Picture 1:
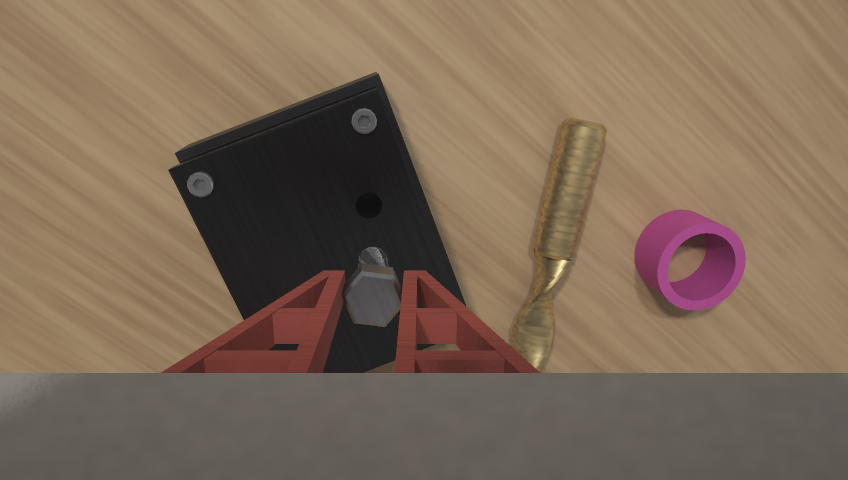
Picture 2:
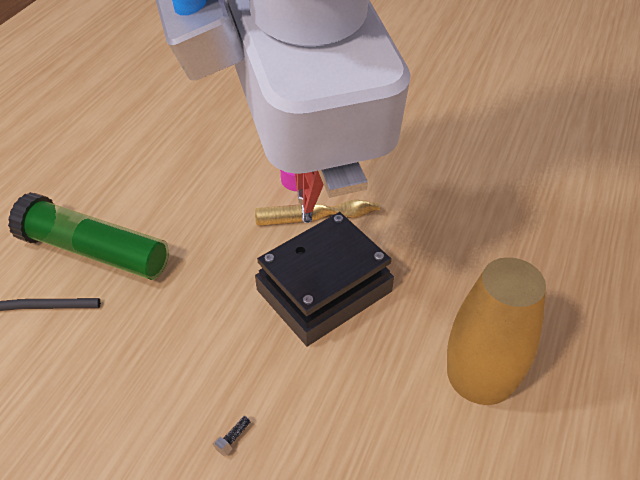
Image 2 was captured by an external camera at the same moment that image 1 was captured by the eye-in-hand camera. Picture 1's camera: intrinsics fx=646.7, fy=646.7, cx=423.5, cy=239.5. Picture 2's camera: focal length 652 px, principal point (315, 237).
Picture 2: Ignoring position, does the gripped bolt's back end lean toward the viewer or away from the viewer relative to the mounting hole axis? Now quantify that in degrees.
toward, 2°

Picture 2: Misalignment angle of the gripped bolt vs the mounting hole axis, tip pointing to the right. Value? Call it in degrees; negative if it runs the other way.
0

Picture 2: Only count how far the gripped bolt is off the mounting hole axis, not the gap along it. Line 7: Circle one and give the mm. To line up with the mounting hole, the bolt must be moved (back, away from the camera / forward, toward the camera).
Forward, toward the camera, 1 mm
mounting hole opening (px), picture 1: (368, 205)
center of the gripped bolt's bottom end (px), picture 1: (373, 260)
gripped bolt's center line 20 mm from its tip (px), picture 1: (373, 295)
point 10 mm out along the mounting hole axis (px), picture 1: (370, 216)
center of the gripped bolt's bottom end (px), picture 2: (307, 219)
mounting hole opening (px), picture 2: (300, 250)
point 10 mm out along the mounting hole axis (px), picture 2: (300, 239)
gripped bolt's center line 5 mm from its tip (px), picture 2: (306, 213)
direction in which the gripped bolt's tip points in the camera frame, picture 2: [0.02, 0.63, 0.77]
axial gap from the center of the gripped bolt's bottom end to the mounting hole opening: 27 mm
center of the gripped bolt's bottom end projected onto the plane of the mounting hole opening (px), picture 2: (308, 249)
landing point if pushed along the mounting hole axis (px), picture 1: (368, 225)
